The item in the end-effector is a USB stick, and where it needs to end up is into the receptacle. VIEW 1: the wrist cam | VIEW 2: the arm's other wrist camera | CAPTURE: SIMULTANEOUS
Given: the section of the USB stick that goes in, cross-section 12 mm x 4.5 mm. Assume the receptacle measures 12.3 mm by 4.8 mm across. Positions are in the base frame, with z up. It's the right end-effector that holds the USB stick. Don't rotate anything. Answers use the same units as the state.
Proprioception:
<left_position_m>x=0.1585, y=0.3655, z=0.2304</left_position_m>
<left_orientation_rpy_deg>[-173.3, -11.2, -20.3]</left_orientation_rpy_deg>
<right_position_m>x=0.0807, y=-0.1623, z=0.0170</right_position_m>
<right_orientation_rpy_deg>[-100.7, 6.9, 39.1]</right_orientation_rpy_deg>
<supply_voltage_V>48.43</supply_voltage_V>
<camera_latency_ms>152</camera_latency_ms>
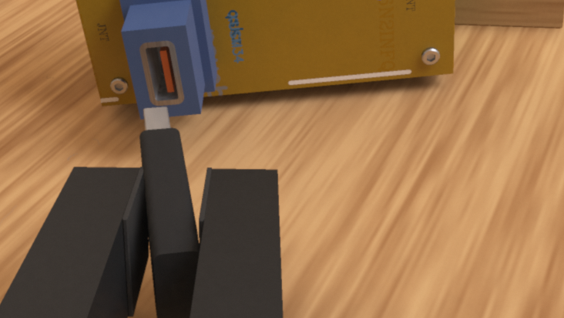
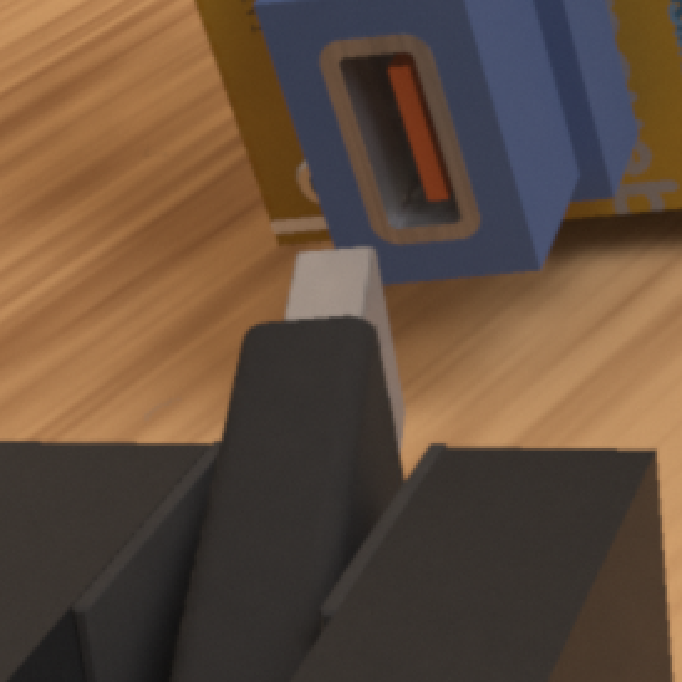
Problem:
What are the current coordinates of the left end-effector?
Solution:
x=0.1585, y=0.3655, z=0.2304
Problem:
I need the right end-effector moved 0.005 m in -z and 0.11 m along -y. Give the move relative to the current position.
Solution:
x=0.0000, y=-0.1100, z=-0.0050
